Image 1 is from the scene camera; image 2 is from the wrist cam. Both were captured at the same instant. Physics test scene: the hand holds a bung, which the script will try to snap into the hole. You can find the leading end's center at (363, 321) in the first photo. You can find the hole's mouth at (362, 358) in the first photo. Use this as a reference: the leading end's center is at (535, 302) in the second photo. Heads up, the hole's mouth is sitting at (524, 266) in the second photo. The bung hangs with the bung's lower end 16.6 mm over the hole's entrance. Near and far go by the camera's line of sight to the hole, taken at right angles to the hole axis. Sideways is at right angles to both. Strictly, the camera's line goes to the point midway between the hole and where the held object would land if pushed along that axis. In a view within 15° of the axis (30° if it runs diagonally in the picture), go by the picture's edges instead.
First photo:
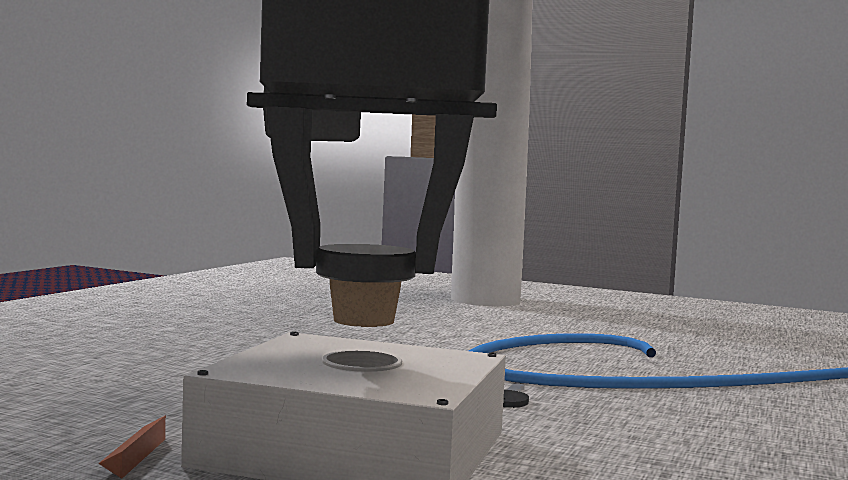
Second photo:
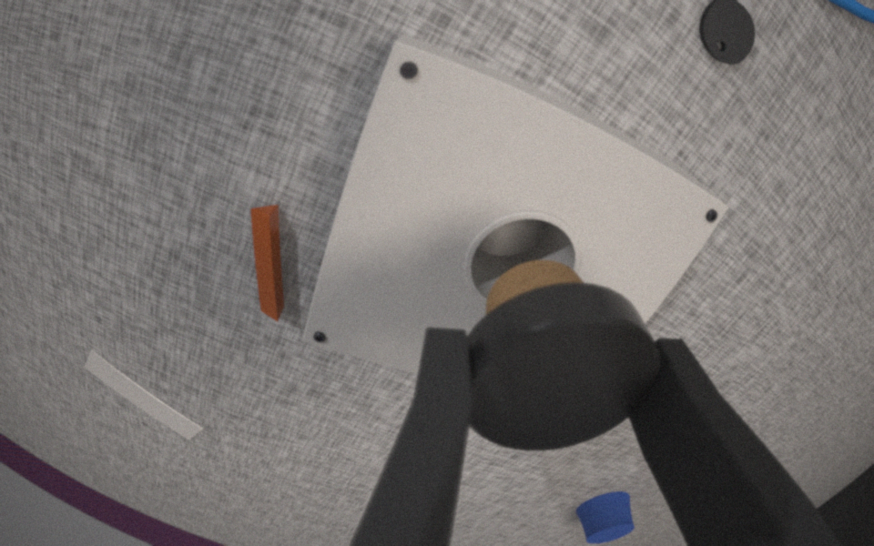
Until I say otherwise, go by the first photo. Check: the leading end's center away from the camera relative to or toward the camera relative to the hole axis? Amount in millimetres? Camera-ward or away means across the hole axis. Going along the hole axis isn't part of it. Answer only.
0.1 mm toward
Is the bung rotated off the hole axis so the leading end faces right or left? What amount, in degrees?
0°
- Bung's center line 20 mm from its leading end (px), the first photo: (365, 275)
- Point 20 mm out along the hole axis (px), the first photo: (364, 313)
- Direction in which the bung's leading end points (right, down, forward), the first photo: [-0.04, 1.00, 0.09]
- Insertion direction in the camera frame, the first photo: [-0.05, 1.00, 0.09]
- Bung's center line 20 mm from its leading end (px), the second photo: (553, 357)
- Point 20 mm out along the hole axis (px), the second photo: (538, 310)
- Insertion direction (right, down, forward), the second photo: [-0.02, -0.57, 0.82]
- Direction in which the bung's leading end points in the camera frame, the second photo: [-0.02, -0.57, 0.82]
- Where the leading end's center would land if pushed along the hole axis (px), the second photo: (524, 267)
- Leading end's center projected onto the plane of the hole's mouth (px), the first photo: (362, 358)
